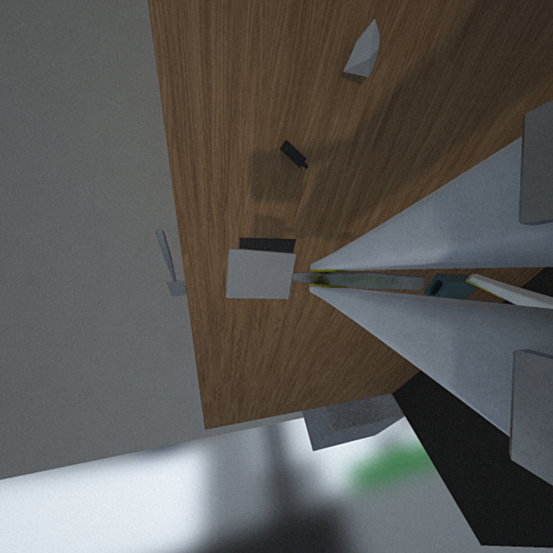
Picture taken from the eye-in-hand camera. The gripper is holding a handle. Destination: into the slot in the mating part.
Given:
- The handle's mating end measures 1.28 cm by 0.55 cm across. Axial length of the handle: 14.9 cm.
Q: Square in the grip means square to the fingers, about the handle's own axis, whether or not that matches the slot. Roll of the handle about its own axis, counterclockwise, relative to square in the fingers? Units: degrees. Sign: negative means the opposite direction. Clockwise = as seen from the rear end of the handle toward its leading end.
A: -20
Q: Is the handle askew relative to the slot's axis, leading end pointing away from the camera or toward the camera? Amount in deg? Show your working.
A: If it were straight, the handle would be seen about 36° from end-on
It's seen about 39° from end-on
Its rear end leans 39 - 36 = 3° away from the camera, so its leading end points toward the camera
=> Toward, 3°
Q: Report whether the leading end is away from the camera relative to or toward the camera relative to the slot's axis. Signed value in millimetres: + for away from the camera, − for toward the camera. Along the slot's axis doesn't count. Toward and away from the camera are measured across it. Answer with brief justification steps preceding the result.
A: Leading end at [423, 283], slot at [435, 287]
Gap along the axis ≈ 18.9 mm
Pushed straight in, it lands at [440, 283]
Its miss has a component of 5.2 px toward the camera
Scale that way ≈ 1.29 px/mm
Offset = 5.2 / 1.29 = 4.0 mm
=> -4.0
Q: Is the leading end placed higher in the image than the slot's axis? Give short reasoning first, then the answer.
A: Leading end at [423, 283], slot at [435, 287]
Gap along the axis ≈ 18.9 mm
Pushed straight in, it lands at [440, 283]
Its miss has a component of 4.5 px up in the image
Scale that way ≈ 1.23 px/mm
Offset = 4.5 / 1.23 = 3.7 mm
=> Yes
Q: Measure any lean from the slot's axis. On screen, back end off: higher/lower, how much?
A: Higher, 2°
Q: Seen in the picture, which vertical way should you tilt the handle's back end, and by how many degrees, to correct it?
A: Down, 2°
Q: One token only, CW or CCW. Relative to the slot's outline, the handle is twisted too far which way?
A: CCW
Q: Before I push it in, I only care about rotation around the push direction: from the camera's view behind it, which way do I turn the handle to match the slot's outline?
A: Clockwise
